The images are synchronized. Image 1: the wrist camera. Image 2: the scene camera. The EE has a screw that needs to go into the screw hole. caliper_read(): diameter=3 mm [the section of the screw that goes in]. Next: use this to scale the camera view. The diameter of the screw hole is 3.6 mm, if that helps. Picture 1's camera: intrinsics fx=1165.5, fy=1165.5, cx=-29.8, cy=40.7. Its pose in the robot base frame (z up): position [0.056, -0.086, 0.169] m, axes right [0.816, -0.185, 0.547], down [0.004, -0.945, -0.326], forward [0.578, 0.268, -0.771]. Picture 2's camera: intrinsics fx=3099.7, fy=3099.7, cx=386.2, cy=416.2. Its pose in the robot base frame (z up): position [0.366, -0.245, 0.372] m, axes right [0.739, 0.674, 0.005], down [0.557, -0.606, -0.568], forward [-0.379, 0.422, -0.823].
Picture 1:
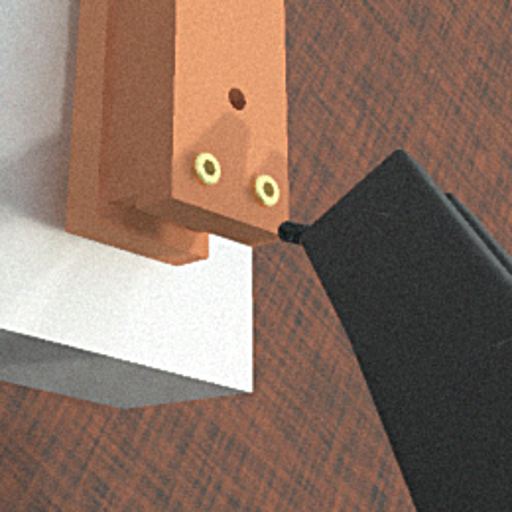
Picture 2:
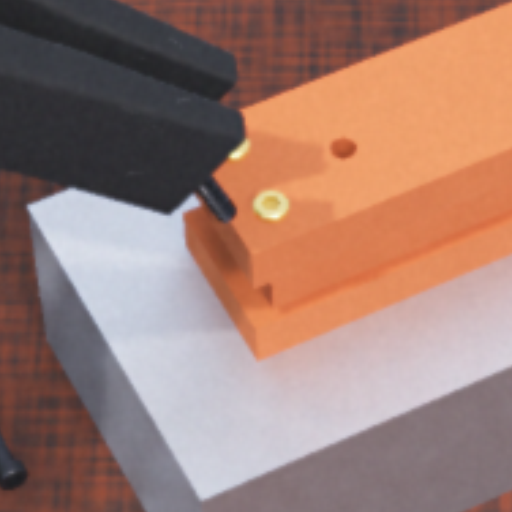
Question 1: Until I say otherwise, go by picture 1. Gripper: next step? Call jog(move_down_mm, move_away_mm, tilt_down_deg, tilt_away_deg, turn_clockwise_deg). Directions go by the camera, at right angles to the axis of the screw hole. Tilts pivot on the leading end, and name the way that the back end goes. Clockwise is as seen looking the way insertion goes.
jog(-19.8, 4.6, -15, 16, 0)
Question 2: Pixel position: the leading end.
(285,231)
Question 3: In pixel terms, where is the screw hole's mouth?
(237,98)
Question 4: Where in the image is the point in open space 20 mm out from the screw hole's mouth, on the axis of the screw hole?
(345,55)
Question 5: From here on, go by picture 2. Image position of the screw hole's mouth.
(343,148)
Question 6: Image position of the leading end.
(227,213)
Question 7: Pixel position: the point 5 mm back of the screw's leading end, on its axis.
(211,193)
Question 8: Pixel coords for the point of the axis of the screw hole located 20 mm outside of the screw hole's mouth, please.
(342,47)
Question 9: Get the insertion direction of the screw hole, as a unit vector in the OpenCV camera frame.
[0.00, 0.57, 0.82]
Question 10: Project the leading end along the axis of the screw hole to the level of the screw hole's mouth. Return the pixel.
(228,231)
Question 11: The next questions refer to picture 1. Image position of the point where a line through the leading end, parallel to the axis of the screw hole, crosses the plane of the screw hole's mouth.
(265,236)
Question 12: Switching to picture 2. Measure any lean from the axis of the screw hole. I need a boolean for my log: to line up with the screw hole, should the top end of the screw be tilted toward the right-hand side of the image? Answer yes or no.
yes
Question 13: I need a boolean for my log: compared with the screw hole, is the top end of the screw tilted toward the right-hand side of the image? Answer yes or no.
no
